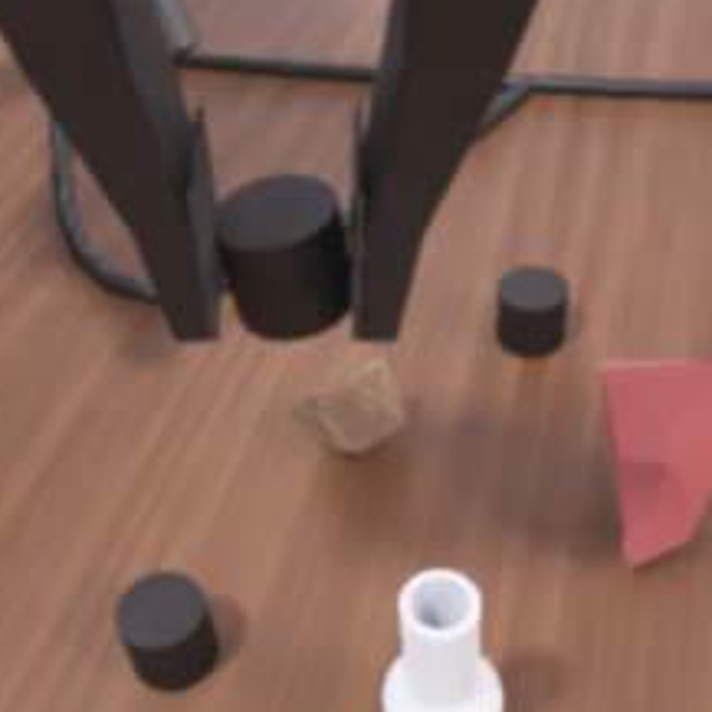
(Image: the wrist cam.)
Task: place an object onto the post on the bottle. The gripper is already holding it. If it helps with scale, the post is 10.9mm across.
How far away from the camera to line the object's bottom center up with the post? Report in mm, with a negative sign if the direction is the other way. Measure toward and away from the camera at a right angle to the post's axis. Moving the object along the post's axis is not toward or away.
-26.1
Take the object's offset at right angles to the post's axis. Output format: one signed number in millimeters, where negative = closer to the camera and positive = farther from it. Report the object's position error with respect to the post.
26.1
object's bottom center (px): (297, 302)
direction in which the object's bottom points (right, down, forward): [0.18, 0.71, 0.69]
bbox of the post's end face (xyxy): [400, 570, 479, 637]
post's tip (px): (439, 603)
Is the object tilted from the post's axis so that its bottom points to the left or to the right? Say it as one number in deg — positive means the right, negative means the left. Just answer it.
5.1
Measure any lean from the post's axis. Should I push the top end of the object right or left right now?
Right
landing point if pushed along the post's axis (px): (321, 471)
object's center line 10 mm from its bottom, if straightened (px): (288, 240)
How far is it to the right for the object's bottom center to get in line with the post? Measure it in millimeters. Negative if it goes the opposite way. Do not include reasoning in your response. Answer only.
15.4
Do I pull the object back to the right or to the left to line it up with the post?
right
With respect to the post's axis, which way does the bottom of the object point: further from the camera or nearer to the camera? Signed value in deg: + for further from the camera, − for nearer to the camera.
-0.5
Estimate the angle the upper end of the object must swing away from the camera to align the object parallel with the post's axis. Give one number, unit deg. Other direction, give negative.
-0.5
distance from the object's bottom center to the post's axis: 30.3 mm
